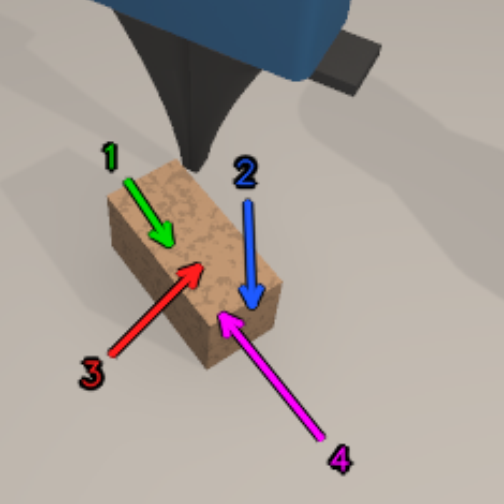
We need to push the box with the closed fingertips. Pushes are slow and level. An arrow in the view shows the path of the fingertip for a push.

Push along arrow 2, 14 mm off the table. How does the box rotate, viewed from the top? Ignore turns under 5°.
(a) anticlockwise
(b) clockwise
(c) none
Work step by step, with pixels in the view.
The push goes from (247, 202) to (252, 305).
In the view, it goes mostly down.
The center of mass is at (191, 262). Projected to the push's height, it's at (191, 268).
The push's line passes right of the center of mass.
Pushing down, right of the center of mass, turns it clockwise.
Answer: b
